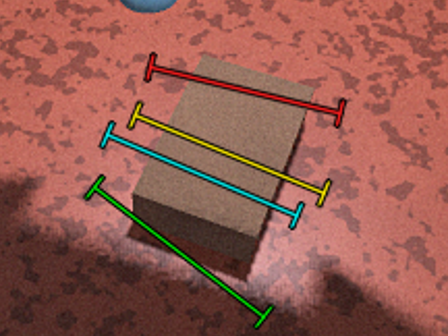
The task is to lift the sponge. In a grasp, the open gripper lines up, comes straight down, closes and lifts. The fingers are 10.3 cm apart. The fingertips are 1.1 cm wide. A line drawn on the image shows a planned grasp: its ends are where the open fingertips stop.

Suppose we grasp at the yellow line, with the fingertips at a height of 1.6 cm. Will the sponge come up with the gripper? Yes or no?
Yes
